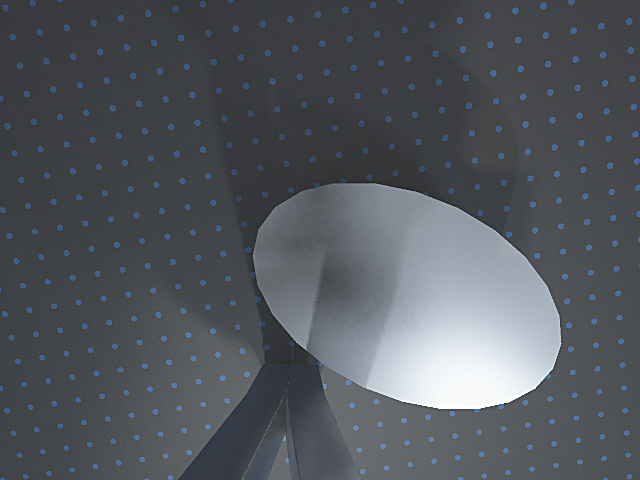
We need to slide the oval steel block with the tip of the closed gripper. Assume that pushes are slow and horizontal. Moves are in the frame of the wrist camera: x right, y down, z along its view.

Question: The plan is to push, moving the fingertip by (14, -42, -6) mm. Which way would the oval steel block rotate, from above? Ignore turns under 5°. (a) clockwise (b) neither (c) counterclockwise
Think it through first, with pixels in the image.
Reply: The push goes from (290, 382) to (332, 258).
In the image, it goes mostly up.
The center of mass is at (393, 279). Projected to the push's height, it's at (385, 269).
The push's line passes left of the center of mass.
Pushing up, left of the center of mass, turns it clockwise.
Answer: a
